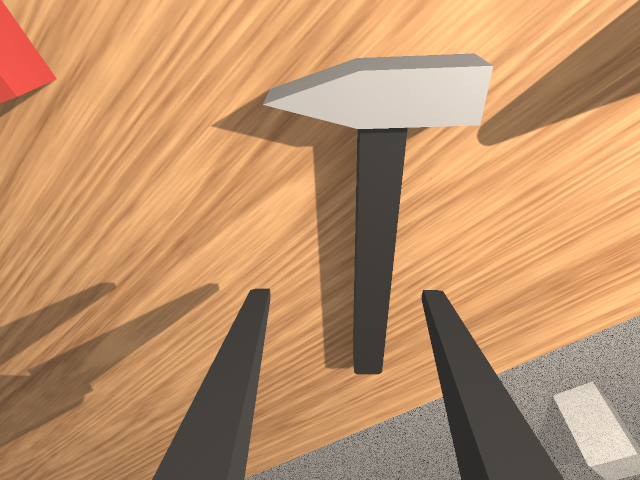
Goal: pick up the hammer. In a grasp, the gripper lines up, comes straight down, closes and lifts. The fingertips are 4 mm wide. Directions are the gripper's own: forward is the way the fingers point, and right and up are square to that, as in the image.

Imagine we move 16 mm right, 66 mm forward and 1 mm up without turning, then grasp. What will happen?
It's held firmly, and lifts cleanly.

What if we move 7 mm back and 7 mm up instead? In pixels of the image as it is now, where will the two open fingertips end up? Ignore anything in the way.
(265, 290) and (430, 292)

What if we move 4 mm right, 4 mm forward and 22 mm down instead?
(288, 328) and (421, 329)
